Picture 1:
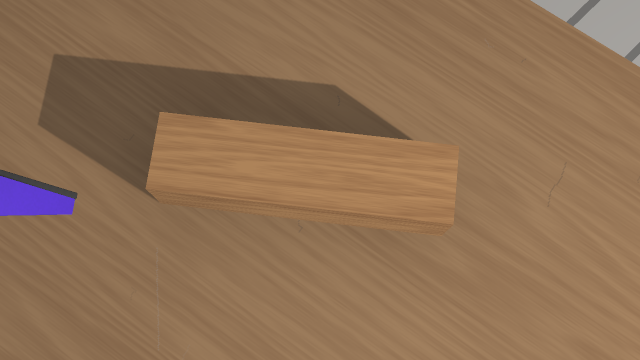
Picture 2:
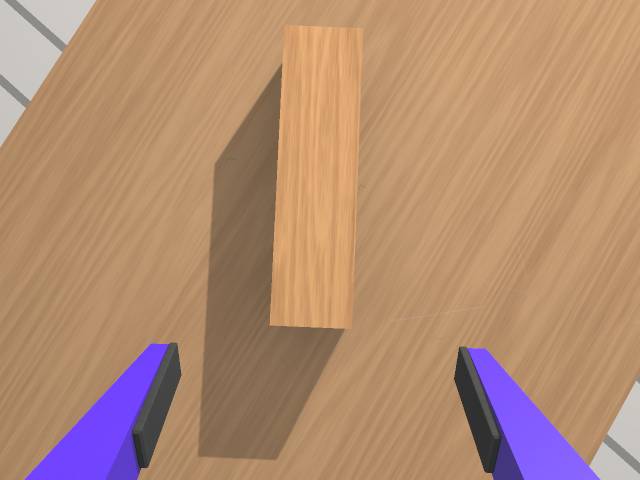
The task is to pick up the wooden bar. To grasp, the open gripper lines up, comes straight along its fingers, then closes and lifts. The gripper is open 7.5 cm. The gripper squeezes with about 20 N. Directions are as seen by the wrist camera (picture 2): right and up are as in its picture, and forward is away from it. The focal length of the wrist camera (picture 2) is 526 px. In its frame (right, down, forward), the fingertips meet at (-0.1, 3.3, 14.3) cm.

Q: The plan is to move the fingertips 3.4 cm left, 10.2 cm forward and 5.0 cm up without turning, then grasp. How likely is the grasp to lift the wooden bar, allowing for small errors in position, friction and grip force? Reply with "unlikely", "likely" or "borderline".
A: unlikely

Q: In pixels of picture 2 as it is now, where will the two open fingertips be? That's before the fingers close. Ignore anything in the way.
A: (164, 200) and (325, 202)

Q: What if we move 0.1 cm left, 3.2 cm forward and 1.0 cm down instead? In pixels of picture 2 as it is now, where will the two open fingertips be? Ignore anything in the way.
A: (200, 366) and (426, 369)

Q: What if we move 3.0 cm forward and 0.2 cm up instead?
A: (204, 333) and (432, 336)

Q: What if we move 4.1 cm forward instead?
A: (210, 332) and (425, 335)

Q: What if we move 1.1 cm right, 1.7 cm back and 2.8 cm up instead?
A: (205, 257) and (519, 261)

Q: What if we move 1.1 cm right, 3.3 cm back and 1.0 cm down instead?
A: (190, 443) and (548, 448)
